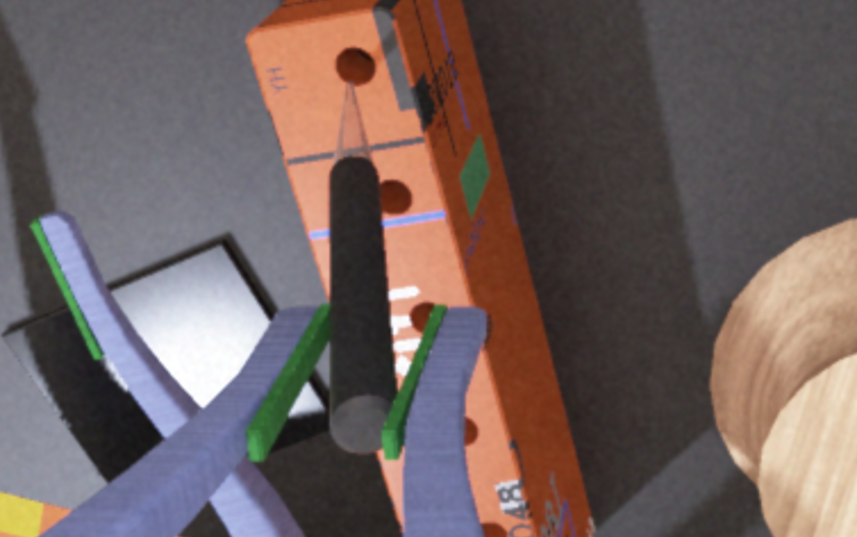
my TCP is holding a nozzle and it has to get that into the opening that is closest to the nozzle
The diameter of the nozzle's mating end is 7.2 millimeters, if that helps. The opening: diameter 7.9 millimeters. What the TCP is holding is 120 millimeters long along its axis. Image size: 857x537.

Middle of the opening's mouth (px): (355, 66)
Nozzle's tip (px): (349, 84)
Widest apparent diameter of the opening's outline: 42 px
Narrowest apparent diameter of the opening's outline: 38 px
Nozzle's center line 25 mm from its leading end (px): (351, 131)
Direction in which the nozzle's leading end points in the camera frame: [-0.25, -0.39, 0.88]
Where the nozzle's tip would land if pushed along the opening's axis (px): (350, 84)
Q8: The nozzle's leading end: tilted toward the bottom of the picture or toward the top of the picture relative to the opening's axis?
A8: Up
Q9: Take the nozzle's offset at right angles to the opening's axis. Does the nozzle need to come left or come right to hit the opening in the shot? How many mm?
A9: Right, 1 mm
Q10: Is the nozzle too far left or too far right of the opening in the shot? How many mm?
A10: Left, 1 mm
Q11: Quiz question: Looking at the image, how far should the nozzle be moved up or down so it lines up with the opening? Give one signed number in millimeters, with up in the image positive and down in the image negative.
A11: +4 mm
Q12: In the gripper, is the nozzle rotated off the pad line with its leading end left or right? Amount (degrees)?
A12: 14.7° left
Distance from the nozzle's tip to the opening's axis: 4 mm
